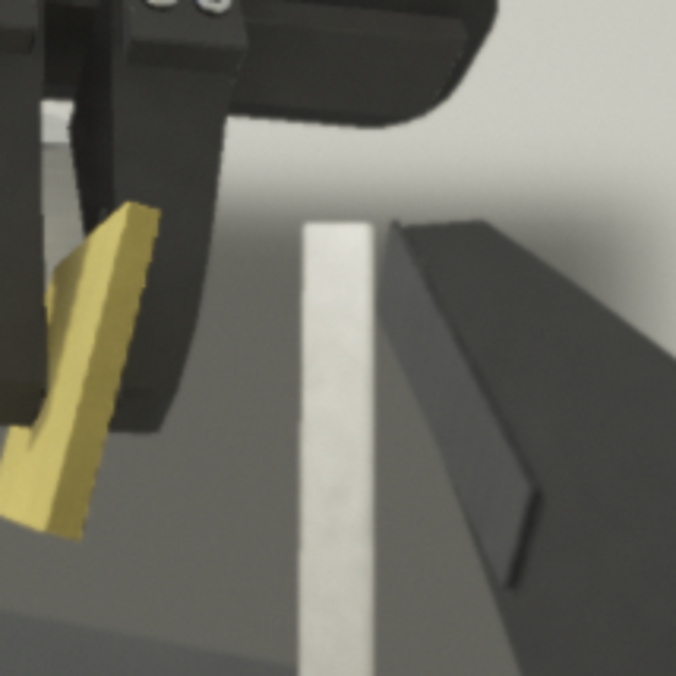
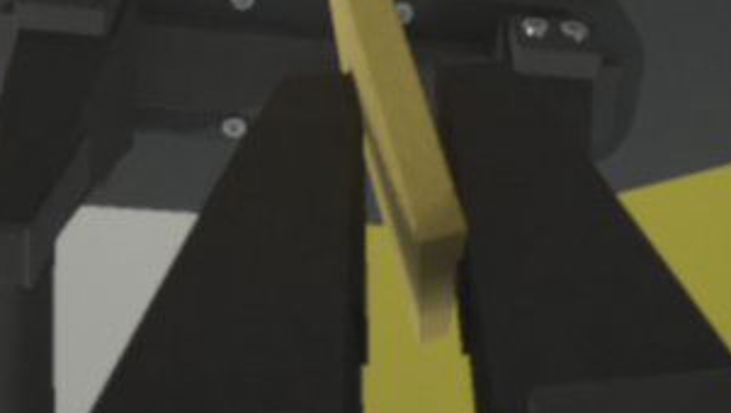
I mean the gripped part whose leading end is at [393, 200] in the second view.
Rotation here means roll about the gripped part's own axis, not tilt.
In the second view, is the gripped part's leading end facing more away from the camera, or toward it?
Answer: away
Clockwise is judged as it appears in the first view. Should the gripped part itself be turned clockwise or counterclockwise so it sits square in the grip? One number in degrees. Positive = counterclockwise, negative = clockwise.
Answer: 13
